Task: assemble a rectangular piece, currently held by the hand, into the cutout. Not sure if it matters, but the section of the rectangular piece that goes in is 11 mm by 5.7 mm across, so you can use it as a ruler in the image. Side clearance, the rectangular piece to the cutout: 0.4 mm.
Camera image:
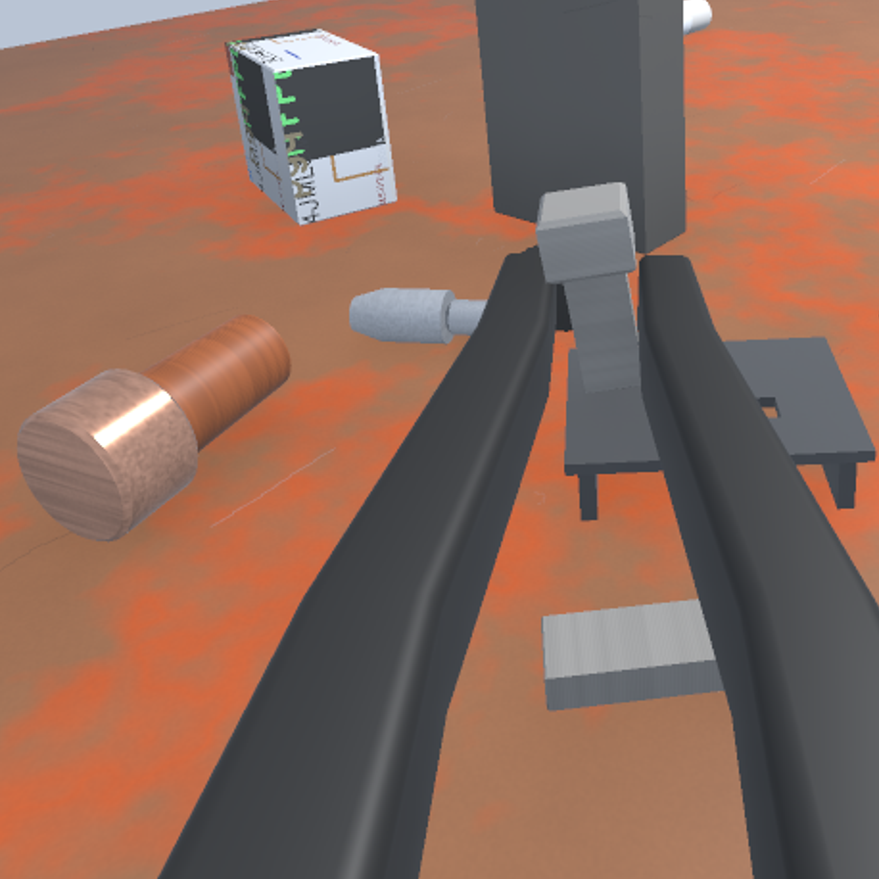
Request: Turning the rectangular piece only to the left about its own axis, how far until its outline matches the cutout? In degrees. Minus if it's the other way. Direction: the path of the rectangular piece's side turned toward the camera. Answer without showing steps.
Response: -1

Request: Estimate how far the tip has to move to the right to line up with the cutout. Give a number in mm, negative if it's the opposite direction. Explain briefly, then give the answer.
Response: Tip at (615, 382), cutout at (745, 408)
Gap along the axis ≈ 2.0 mm
Pushed straight in, it lands at (615, 391)
Its miss has a component of 128.9 px to the left
Scale that way ≈ 5.51 px/mm
Offset = 128.9 / 5.51 = 23.4 mm
=> 23.4

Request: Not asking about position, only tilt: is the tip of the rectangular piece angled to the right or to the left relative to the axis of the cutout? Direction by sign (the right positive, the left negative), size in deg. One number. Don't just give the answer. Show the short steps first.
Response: Tip at (615, 382)
30 mm back along its center line: (587, 234)
If it were straight, that would be at (608, 232)
The difference has a component of 21.3 px to the left
At about 5.74 px/mm, that's 21.3 / 5.74 = 3.7 mm
Its back end leans asin(3.7 / 30) = 7° that way, so its tip points to the right
=> 7

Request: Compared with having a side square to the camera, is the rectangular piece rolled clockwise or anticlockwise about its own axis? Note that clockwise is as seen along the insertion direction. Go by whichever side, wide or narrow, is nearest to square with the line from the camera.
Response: clockwise

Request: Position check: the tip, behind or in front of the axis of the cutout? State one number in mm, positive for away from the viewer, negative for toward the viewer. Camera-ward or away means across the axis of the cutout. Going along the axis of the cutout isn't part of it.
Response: 5.8

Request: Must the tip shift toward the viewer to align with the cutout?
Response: yes

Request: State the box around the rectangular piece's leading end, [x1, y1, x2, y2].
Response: [585, 369, 645, 394]

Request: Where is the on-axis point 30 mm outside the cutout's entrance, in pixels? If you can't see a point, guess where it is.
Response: (746, 255)

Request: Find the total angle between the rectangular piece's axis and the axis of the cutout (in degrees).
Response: 7°
